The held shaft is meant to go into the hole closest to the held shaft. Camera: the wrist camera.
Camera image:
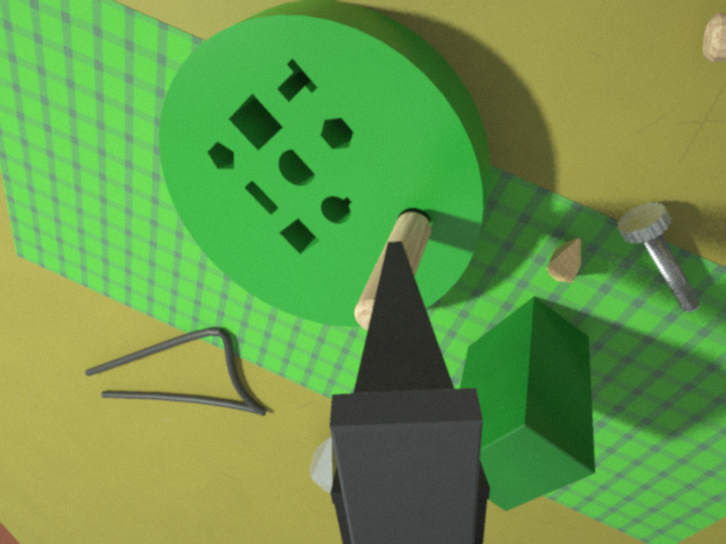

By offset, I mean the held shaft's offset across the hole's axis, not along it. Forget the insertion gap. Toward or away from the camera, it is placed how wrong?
Too much toward the camera
